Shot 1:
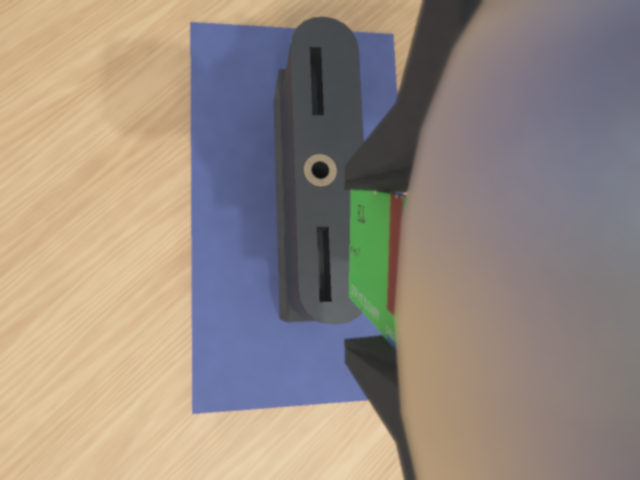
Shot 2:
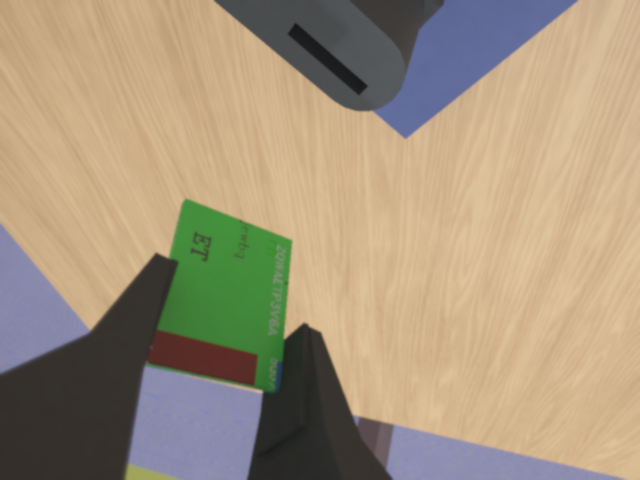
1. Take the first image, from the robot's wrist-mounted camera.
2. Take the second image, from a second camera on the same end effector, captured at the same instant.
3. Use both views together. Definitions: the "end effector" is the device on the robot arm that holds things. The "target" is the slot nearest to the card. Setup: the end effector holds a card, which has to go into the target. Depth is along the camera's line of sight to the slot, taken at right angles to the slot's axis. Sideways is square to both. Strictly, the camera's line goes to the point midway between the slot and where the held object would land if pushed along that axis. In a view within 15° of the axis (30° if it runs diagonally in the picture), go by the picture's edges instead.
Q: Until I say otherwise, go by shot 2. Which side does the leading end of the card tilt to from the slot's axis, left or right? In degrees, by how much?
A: Left, 15 degrees
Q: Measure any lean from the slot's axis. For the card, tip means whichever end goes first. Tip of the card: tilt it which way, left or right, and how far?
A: 15° to the right
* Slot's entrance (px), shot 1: [324, 263]
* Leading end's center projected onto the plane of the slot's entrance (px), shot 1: [311, 264]
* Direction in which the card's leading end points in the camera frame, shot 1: [-0.18, -0.15, 0.97]
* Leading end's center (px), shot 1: [354, 243]
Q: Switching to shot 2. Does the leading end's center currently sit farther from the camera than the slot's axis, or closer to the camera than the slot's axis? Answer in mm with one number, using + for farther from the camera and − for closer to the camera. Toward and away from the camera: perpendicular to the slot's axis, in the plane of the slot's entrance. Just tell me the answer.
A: 4.2
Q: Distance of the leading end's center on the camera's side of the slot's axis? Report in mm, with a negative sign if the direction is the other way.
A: -4.2
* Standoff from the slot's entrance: 61.5 mm
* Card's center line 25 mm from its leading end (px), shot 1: [391, 266]
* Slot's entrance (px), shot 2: [328, 60]
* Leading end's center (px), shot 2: [240, 221]
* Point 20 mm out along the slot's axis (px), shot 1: [335, 258]
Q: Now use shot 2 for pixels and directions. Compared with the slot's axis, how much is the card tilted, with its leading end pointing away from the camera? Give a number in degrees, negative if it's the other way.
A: -3
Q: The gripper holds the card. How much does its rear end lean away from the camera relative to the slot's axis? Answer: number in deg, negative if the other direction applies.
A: 3
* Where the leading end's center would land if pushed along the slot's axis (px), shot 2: [320, 70]
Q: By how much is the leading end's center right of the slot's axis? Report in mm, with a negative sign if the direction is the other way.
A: -0.8
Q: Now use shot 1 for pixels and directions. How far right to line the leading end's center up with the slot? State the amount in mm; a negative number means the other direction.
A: 4.3
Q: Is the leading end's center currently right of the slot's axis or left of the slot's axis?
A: Left
